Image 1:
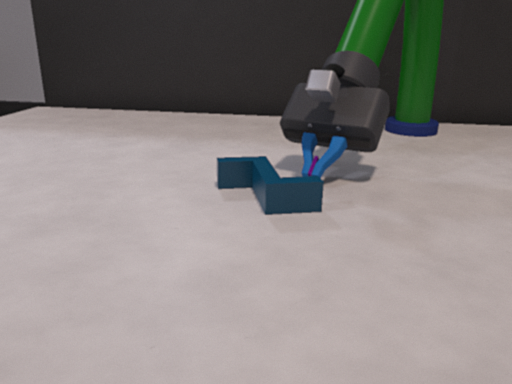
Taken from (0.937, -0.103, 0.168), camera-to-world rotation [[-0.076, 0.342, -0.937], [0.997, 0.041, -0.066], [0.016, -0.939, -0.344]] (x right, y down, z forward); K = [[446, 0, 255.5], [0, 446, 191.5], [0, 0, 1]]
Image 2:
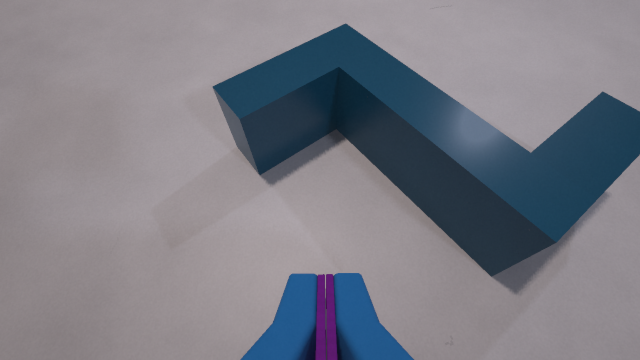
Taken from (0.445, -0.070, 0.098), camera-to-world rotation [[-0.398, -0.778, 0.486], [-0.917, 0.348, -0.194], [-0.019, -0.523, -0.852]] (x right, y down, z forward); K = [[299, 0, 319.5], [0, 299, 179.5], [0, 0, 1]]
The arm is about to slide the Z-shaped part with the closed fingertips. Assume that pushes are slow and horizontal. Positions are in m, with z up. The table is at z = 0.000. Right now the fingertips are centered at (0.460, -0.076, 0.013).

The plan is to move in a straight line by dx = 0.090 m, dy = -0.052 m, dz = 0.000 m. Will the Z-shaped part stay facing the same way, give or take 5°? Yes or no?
No
